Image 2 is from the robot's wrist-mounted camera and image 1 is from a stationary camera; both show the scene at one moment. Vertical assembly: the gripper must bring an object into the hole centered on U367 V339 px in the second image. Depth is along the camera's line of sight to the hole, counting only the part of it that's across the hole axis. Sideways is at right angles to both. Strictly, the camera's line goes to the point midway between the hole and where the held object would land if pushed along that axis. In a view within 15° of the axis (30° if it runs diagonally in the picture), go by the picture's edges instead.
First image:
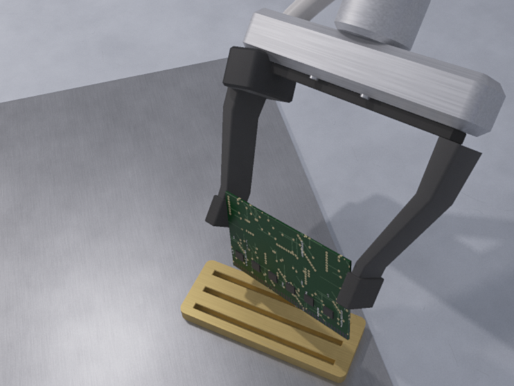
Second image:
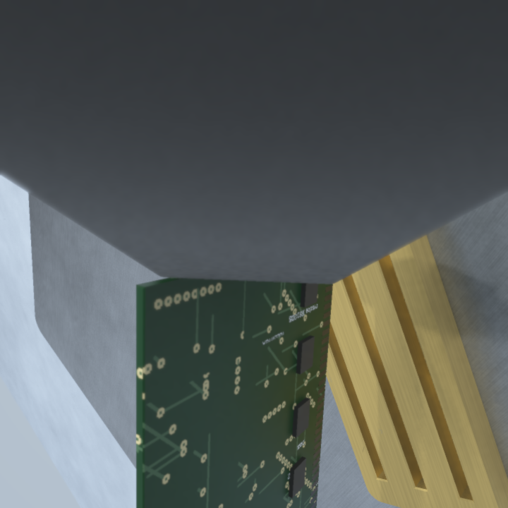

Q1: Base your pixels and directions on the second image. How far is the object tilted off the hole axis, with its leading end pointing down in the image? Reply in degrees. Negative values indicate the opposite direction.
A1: 0

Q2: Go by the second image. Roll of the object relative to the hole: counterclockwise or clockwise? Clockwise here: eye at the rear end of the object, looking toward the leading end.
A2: clockwise

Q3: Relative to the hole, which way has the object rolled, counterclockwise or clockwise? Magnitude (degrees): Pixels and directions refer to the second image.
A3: clockwise, 20°

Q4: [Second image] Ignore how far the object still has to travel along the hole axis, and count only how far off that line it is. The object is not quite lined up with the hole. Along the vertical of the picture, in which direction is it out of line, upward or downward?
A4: Downward

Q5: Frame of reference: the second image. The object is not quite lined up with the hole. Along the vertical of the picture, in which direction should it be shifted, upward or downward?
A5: Upward

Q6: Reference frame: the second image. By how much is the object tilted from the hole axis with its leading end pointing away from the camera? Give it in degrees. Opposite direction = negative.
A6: 17

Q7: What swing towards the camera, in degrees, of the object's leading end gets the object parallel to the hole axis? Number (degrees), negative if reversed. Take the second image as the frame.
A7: 17
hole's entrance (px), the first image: (271, 315)
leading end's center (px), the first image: (287, 299)
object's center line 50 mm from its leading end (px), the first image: (283, 232)
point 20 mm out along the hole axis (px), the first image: (270, 299)
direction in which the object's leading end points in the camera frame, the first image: [0.06, 0.81, 0.58]
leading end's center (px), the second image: (319, 431)
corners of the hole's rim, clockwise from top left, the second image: (307, 183), (317, 179), (425, 488), (414, 486)
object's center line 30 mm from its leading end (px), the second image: (247, 501)
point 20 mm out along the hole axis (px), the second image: (325, 373)
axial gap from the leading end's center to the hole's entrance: 28 mm
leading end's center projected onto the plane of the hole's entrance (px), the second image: (379, 374)
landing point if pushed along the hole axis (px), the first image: (286, 322)
